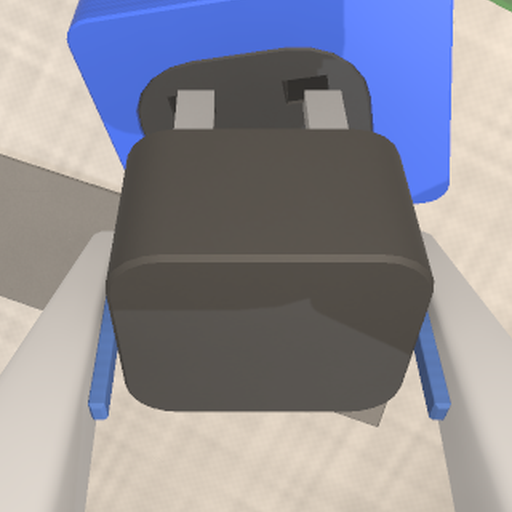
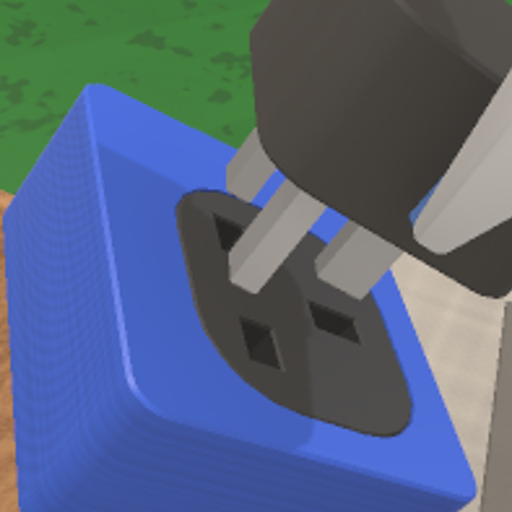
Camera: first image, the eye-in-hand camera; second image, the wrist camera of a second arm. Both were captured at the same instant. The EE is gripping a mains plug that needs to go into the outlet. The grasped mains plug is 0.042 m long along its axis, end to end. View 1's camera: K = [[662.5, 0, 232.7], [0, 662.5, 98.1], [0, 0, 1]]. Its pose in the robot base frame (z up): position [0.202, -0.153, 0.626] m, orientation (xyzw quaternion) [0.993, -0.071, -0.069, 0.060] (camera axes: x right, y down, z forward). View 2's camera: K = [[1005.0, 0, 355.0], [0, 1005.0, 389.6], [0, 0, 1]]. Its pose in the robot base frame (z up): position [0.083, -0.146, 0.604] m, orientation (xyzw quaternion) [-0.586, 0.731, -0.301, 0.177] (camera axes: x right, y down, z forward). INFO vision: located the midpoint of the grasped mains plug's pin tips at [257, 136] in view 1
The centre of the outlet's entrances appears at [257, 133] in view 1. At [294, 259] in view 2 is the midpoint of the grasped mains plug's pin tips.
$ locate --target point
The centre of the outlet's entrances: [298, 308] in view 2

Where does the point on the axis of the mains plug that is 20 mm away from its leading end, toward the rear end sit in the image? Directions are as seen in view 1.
[261, 221]
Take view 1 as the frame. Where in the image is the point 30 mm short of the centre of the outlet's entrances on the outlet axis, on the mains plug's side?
[258, 260]
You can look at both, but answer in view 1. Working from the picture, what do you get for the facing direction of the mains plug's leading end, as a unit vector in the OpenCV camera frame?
[0.00, -0.65, 0.76]
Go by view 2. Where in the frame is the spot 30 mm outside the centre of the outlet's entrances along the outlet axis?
[430, 163]
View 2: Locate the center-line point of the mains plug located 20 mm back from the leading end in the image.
[379, 155]
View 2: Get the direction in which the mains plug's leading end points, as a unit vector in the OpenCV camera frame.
[-0.60, 0.63, 0.49]
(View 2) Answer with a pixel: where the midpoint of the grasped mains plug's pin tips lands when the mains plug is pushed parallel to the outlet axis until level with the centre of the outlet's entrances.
[266, 291]
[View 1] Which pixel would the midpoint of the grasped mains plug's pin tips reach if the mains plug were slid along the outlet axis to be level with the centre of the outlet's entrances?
[257, 111]
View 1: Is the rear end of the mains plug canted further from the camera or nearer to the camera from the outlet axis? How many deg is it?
1 degree nearer
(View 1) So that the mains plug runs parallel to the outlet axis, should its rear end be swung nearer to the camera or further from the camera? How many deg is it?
1 degree further
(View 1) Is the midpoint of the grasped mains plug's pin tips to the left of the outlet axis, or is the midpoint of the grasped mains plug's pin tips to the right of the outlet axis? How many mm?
0 mm
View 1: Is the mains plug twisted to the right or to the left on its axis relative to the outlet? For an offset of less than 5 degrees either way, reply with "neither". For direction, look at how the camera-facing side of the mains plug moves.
right
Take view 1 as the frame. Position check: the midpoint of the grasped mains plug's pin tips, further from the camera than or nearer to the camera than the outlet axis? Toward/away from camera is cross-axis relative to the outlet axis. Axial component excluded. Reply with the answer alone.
nearer
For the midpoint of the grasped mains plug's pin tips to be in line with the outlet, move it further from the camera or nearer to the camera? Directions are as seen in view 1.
further
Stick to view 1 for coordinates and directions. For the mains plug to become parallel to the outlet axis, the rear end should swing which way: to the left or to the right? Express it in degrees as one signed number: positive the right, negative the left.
-1
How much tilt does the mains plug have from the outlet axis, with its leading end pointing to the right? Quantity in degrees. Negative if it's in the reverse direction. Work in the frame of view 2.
2
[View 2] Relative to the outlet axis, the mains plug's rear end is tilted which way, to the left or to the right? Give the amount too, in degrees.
2 degrees left
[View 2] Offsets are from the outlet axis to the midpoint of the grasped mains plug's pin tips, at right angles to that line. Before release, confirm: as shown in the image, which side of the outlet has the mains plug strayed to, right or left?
Left
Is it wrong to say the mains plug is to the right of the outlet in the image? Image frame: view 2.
Yes
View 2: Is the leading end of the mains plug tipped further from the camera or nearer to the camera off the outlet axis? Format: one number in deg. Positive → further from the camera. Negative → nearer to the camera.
-1
